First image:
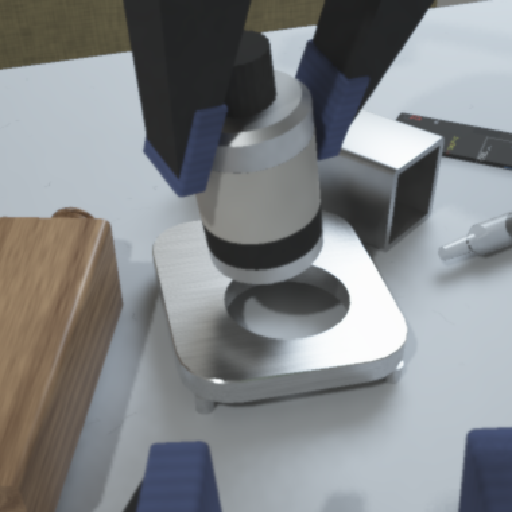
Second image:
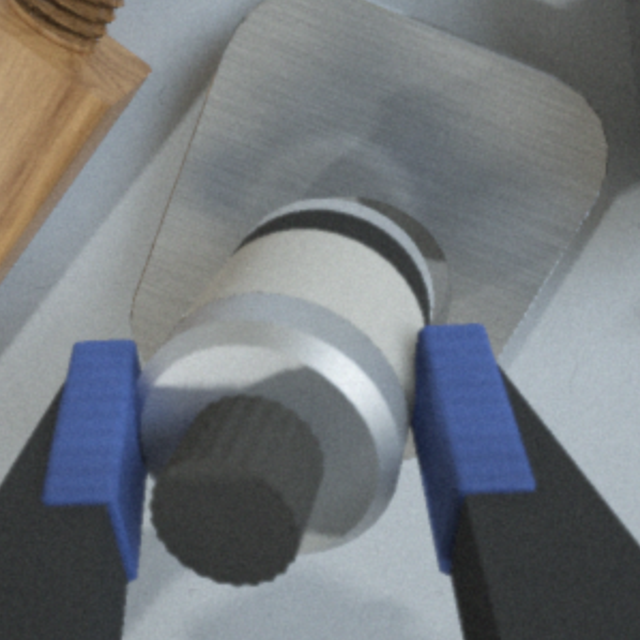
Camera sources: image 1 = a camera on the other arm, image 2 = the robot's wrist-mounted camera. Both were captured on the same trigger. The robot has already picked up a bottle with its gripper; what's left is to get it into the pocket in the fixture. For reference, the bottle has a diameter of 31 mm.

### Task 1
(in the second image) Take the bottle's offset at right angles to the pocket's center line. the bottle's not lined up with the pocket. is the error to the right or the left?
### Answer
to the left
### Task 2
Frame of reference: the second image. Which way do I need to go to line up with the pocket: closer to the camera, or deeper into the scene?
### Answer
Deeper into the scene.
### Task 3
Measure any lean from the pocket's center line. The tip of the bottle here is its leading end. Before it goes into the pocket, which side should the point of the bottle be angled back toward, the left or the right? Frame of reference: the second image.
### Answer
It should be angled back toward the left.
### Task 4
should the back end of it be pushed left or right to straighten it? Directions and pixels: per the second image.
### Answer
right
